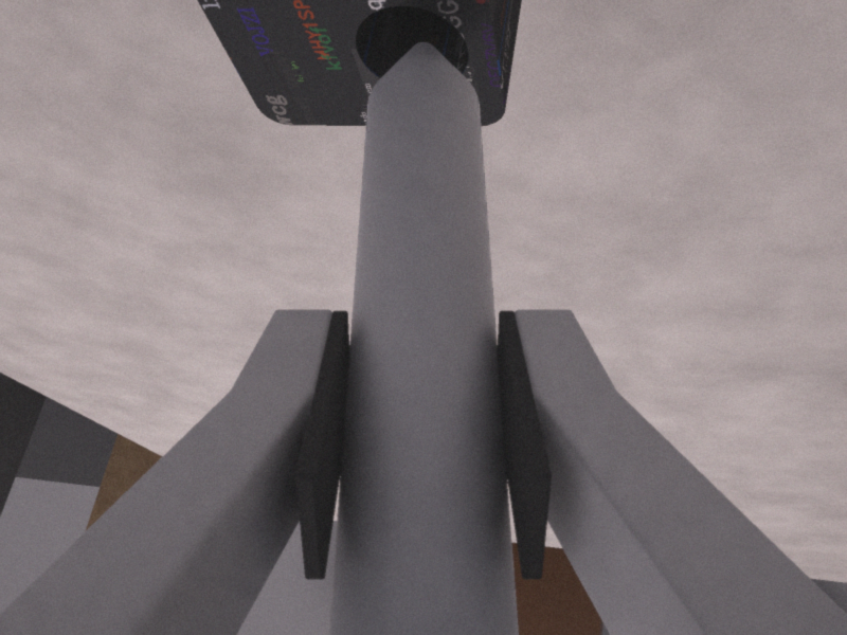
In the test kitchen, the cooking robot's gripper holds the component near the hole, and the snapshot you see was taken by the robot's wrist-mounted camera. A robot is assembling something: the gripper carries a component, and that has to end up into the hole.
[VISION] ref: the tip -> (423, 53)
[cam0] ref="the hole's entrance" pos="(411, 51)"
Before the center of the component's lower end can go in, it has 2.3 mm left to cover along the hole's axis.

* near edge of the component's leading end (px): (425, 42)
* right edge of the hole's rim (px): (467, 64)
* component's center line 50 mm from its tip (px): (423, 208)
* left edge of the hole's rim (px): (355, 37)
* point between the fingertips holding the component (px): (423, 353)
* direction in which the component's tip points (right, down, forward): [0.00, -0.78, 0.63]
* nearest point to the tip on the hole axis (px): (410, 58)
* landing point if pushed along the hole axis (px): (425, 45)

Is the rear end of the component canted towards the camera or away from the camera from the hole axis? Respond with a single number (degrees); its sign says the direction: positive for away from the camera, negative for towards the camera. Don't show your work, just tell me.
-16

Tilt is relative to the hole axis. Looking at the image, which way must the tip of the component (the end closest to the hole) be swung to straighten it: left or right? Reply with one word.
right

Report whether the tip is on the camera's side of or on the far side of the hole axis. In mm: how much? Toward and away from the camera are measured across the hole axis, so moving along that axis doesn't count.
camera's side, 3 mm

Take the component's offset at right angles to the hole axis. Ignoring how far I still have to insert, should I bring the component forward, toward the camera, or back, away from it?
I should bring it back.
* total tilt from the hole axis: 17°
